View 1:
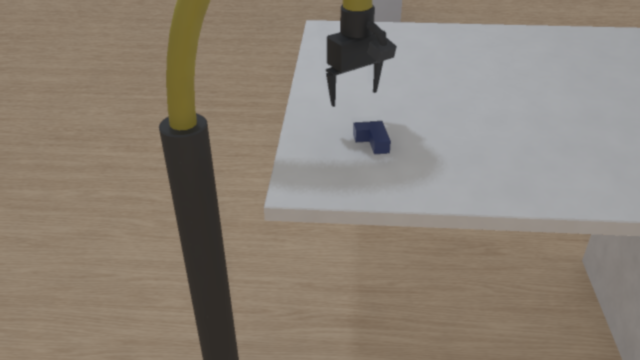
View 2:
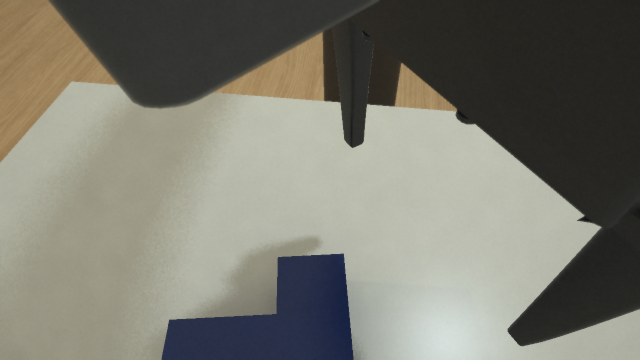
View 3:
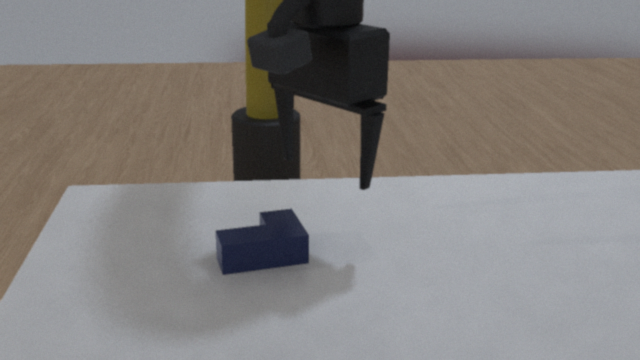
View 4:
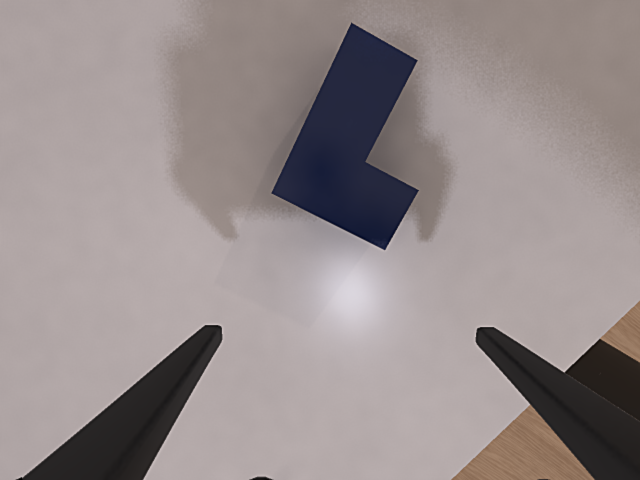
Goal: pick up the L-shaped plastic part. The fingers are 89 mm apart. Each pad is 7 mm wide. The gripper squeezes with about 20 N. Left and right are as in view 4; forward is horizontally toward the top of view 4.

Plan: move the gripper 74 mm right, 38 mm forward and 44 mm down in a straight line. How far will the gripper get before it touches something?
About 72 mm
